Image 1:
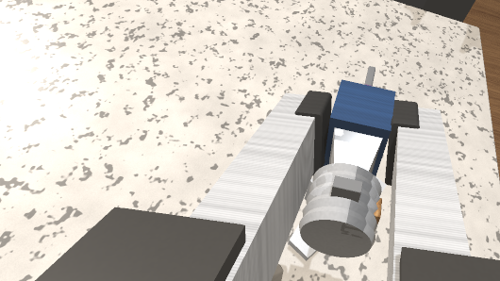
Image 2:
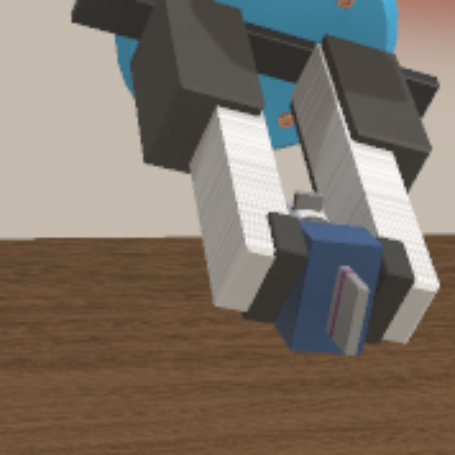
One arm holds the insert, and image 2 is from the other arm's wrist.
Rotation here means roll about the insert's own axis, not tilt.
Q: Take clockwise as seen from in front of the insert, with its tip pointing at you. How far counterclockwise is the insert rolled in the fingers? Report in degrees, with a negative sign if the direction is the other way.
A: 7
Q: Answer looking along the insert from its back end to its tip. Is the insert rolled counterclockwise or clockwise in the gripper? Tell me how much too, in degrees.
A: 7° clockwise
